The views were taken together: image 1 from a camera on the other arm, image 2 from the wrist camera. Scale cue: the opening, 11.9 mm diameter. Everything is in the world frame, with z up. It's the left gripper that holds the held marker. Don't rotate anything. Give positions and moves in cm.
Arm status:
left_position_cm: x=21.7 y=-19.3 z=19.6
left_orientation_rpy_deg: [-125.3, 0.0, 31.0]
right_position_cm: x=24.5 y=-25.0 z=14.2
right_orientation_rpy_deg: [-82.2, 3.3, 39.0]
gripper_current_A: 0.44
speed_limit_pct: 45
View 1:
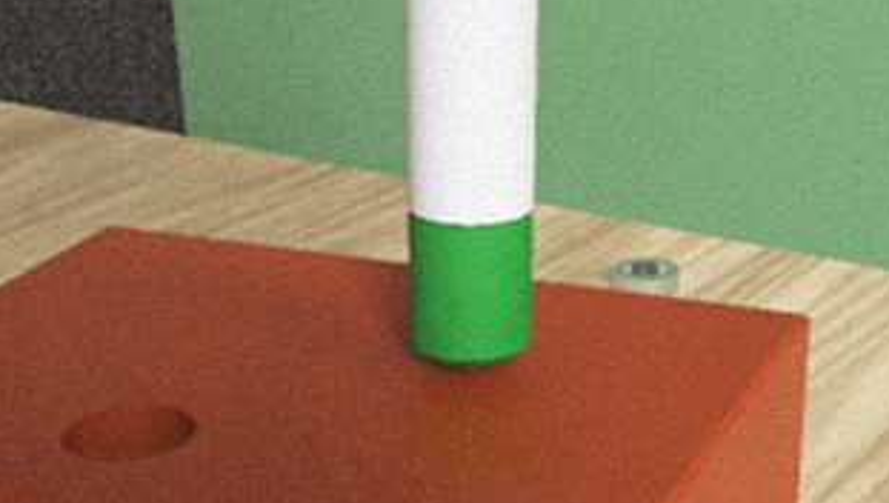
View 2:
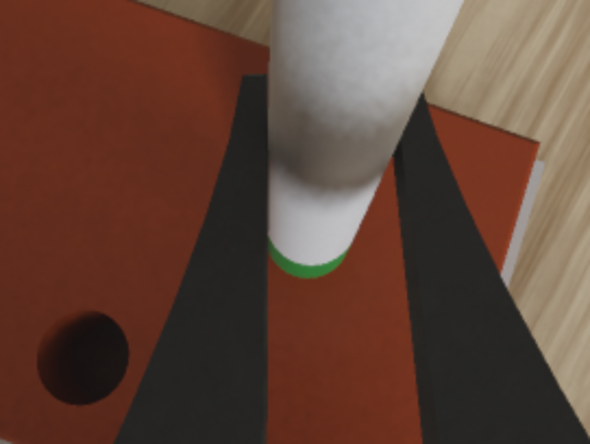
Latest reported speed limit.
45%

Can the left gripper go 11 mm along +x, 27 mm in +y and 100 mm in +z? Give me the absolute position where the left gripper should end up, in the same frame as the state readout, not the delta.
x=22.8 y=-16.6 z=29.6
